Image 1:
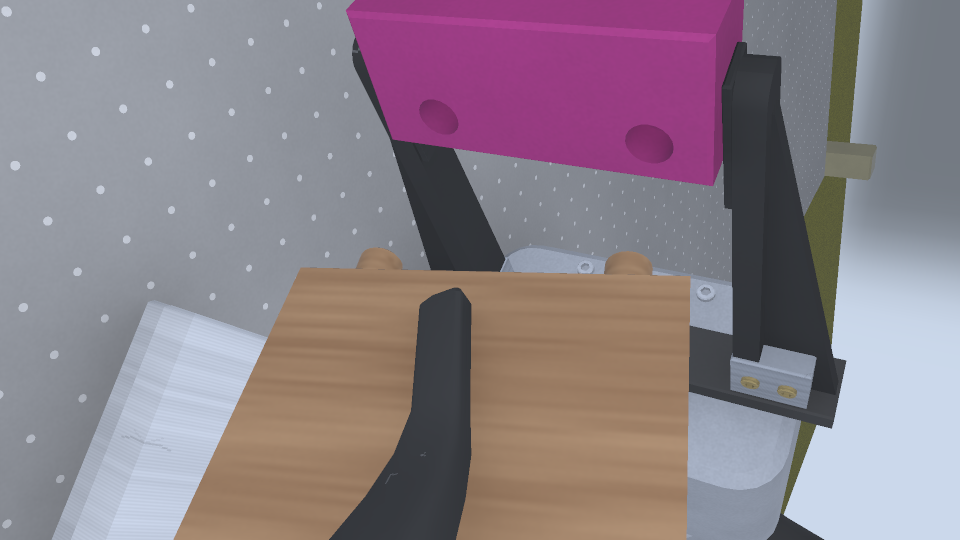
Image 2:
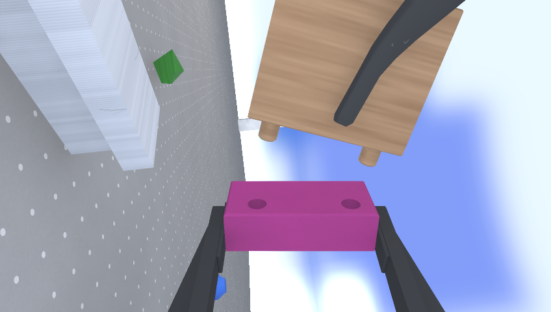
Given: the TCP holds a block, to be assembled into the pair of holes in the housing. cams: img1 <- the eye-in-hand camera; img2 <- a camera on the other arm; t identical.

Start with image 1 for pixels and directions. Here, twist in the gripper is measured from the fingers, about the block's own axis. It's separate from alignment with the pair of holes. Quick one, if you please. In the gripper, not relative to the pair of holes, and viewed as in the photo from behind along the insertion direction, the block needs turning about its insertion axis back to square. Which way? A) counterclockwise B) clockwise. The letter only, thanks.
A
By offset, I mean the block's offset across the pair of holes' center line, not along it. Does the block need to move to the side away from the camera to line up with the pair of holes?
No
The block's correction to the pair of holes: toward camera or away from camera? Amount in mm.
Toward camera, 2 mm.
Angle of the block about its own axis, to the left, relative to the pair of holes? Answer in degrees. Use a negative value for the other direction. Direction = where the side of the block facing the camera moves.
-1
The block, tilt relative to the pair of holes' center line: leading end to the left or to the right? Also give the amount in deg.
11° left
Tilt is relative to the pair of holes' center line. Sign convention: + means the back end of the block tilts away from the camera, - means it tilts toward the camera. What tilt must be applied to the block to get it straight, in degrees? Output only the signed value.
+9
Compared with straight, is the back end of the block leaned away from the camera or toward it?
Toward the camera
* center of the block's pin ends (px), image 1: (500, 262)
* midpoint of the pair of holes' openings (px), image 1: (537, 130)
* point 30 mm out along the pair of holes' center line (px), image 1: (456, 266)
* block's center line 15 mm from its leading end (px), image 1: (481, 344)
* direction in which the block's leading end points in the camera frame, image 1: [0.19, -0.73, 0.66]
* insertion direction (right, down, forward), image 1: [0.42, -0.73, 0.54]
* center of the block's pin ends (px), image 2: (317, 151)
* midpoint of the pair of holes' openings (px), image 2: (303, 203)
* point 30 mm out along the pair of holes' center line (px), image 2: (306, 132)
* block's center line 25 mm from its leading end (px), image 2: (339, 82)
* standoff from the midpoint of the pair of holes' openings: 0.024 m
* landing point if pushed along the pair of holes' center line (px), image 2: (314, 209)
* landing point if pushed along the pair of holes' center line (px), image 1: (561, 152)
